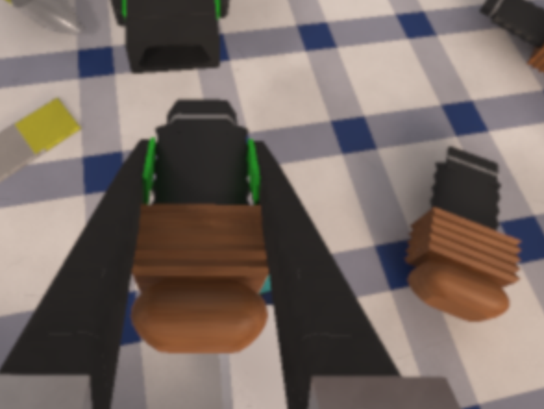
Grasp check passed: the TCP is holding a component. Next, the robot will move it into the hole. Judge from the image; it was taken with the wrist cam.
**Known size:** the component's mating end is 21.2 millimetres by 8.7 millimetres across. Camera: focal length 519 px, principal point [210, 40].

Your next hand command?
Swing the component's rear end 5° right and 3° closer to the camera, pivoting on its leading end. Roll it 2° counterclockwise, as seen from its rear end. Move the component 7.8 mm left and 2.9 mm farther from the camera. Then push it straight in.
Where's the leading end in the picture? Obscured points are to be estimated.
[202, 106]
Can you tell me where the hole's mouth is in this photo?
[174, 55]
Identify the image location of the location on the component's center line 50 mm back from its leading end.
[199, 288]
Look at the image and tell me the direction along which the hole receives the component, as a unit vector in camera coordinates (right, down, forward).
[-0.08, -0.77, 0.63]
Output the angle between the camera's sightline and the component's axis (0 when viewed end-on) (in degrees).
61°
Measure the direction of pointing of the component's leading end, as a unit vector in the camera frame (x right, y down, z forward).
[0.00, -0.81, 0.59]
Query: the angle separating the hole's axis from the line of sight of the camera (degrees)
52°
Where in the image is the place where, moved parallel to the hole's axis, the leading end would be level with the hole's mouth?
[197, 48]
